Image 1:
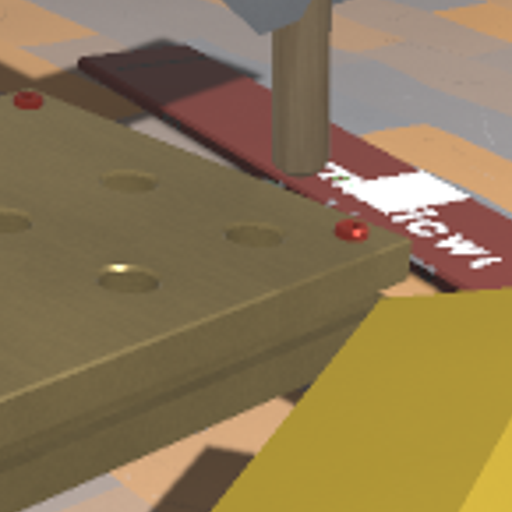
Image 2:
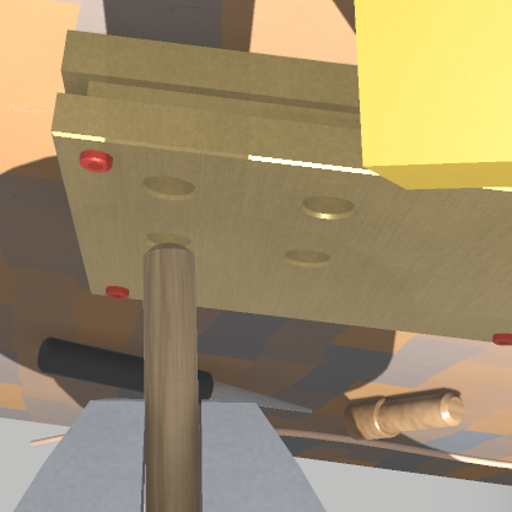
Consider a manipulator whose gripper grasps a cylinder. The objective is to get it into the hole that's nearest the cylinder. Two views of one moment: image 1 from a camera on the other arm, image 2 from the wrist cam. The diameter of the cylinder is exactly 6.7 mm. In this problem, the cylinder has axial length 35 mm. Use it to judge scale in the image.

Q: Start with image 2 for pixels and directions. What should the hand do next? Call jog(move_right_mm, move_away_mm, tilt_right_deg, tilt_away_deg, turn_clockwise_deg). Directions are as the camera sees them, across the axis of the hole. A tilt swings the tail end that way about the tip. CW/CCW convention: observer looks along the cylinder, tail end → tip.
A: jog(-1.0, 7.3, -8, 0, 0)
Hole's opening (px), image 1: x=254, y=233
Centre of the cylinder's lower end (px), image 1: x=300, y=169
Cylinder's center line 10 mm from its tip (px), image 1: x=301, y=91
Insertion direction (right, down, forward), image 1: [-0.06, 0.89, 0.46]
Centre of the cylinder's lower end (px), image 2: x=168, y=248
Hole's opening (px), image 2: x=168, y=188
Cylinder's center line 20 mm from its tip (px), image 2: x=171, y=401
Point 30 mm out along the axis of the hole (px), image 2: x=140, y=400
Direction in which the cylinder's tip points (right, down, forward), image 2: [-0.03, -0.97, 0.23]
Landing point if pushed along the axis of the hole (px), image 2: x=179, y=168
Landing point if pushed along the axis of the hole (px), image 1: x=291, y=255
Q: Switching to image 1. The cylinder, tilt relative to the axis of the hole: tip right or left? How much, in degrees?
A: 5° right
